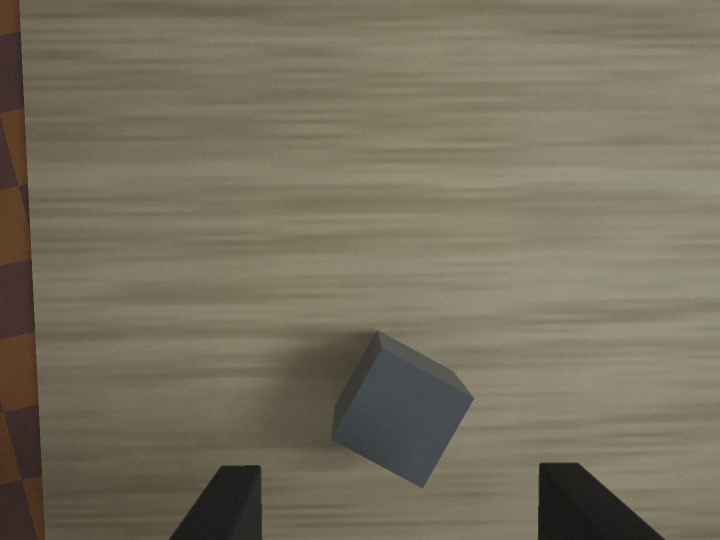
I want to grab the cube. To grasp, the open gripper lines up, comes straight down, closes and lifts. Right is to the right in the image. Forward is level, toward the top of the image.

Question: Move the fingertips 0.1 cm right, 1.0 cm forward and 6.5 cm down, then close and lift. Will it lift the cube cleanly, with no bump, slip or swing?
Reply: Yes.

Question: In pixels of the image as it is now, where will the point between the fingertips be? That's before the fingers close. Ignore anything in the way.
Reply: (387, 384)
